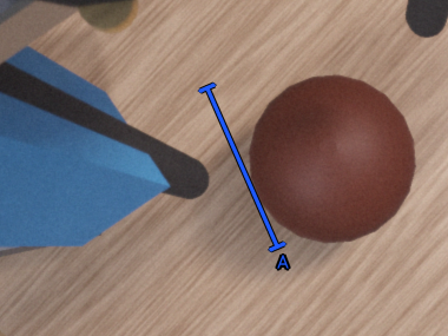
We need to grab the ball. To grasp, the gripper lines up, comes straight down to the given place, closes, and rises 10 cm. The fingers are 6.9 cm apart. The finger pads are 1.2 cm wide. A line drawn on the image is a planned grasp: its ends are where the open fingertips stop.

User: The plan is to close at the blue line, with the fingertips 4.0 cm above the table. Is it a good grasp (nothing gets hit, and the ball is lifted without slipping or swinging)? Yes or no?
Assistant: No
